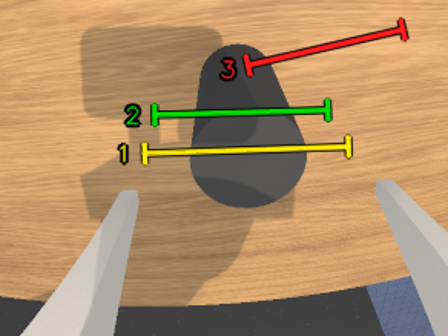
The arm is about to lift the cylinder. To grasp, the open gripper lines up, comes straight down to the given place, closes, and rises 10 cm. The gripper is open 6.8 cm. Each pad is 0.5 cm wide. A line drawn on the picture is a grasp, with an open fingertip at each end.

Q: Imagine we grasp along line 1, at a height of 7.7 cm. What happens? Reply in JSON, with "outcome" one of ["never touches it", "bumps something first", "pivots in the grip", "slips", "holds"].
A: {"outcome": "holds"}
